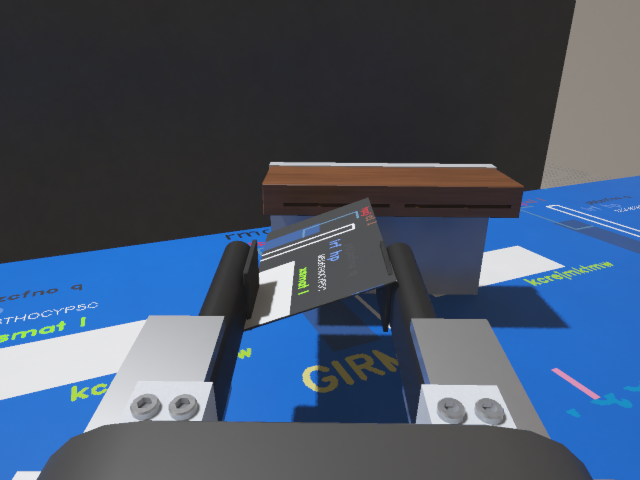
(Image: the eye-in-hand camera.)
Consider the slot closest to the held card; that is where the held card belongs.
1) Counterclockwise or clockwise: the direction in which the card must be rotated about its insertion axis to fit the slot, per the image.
clockwise

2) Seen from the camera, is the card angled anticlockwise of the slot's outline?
Yes

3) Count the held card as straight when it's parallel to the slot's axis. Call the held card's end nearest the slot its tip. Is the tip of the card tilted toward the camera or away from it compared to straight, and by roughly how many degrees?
Toward the camera, 1.9°

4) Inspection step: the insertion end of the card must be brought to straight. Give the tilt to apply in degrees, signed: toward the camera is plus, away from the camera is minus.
-1.9°

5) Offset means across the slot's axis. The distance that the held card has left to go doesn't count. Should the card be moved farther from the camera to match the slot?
No

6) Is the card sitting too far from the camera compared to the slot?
Yes

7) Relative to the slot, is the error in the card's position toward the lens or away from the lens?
Away from the lens

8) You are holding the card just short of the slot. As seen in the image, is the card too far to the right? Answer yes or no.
No

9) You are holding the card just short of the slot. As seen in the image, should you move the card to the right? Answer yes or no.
Yes

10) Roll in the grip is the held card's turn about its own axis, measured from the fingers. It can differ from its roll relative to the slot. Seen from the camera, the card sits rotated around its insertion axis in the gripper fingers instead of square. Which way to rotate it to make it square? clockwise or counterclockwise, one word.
clockwise

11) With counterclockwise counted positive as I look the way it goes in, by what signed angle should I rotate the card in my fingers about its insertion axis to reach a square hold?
-21.1°
